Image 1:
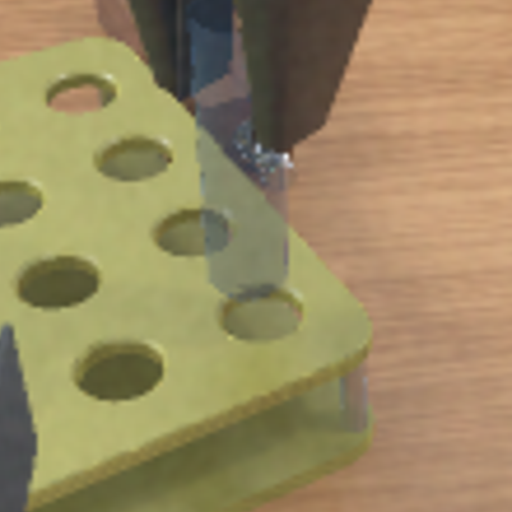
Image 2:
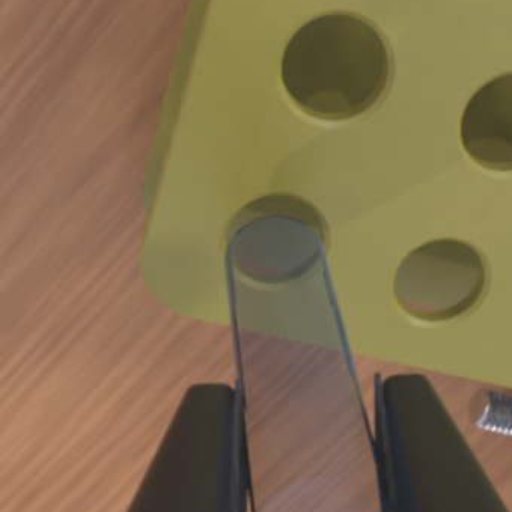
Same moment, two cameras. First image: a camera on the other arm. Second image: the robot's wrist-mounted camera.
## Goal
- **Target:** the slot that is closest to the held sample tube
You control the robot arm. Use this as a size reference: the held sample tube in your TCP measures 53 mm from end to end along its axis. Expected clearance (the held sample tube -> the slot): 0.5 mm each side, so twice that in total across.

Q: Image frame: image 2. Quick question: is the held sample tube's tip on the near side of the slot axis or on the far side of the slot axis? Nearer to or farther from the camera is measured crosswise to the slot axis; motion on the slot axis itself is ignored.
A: Near side

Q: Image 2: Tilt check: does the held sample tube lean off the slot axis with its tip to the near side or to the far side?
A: Near side

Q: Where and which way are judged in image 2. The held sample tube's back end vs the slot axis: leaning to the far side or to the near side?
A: Far side
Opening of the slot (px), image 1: [262, 310]
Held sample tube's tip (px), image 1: [247, 277]
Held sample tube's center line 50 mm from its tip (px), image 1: [235, 29]
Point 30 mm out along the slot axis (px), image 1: [251, 180]
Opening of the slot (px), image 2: [275, 242]
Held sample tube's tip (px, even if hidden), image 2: [274, 256]
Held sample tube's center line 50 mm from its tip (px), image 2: [319, 503]
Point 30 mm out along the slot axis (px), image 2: [297, 350]
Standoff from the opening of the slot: 0.0114 m
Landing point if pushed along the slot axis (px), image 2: [267, 220]
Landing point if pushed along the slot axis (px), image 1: [252, 324]
